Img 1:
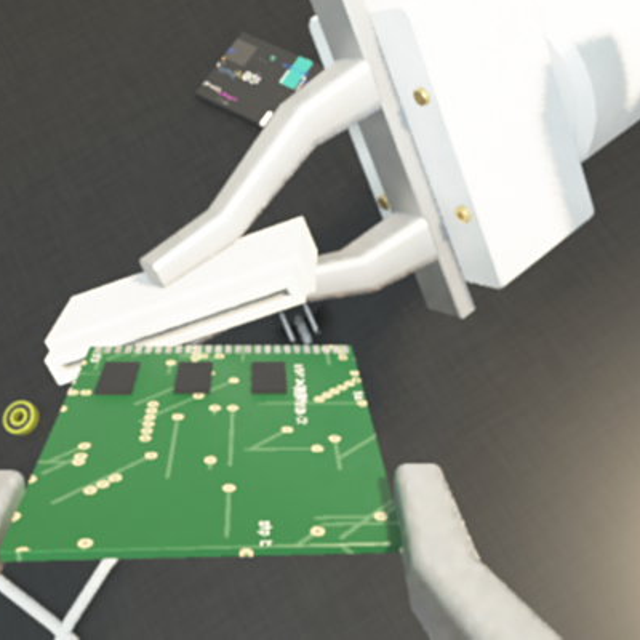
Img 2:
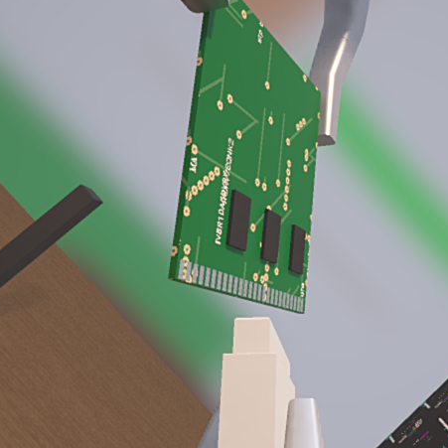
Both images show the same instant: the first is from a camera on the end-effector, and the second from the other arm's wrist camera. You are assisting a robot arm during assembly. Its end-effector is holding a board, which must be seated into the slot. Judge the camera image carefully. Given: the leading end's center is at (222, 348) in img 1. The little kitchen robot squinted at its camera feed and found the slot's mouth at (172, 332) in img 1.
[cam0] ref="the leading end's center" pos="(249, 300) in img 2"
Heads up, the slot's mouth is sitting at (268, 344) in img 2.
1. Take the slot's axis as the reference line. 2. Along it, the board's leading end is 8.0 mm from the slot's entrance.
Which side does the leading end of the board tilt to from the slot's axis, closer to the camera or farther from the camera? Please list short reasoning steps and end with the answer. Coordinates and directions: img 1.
Leading end at (222, 348)
50 mm back along its center line: (211, 485)
If it were straight, that would be at (181, 519)
The difference has a component of 37.2 px closer to the camera
At about 5.29 px/mm, that's 37.2 / 5.29 = 7.0 mm
Its rear end leans asin(7.0 / 50) = 8° that way, so its leading end points farther from the camera
So: Farther
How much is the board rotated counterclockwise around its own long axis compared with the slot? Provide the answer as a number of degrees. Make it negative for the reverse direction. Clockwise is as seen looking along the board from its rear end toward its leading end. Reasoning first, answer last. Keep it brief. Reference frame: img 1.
Across its leading end, its midline runs from (93, 348) to (347, 348)
Matched to the slot, that would run from (105, 394) to (339, 302)
So it's rolled about 24° clockwise
So: -24
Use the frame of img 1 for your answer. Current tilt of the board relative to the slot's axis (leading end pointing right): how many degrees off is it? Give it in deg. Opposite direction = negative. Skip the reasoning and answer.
-3
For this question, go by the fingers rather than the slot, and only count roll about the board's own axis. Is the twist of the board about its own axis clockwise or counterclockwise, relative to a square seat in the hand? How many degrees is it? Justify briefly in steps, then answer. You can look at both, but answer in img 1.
Across its leading end, its midline runs from (93, 348) to (347, 348)
Square in the fingers, that would run from (93, 353) to (347, 344)
So it's rolled about 2° clockwise
So: Clockwise, 2°
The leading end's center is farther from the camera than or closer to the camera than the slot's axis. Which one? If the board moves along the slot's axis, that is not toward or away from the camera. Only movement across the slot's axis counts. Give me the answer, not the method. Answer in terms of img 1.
Closer
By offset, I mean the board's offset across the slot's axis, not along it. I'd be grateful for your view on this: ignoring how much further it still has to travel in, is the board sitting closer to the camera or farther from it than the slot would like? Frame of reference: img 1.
closer
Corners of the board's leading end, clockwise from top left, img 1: (93, 344), (347, 345), (347, 352), (93, 352)
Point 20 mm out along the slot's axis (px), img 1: (154, 384)
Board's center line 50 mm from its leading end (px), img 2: (269, 98)
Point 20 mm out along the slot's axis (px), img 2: (270, 265)
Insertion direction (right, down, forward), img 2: [0.01, 0.94, -0.35]
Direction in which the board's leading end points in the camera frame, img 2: [-0.06, 0.97, -0.22]
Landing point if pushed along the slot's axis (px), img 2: (247, 335)
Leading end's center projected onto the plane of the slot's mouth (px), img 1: (226, 329)
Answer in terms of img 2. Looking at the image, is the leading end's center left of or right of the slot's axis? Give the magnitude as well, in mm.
Left, 4.7 mm
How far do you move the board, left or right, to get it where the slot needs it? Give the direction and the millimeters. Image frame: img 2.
4.7 mm right
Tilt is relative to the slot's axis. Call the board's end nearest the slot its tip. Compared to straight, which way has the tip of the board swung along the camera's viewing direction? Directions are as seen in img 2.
Away from the camera
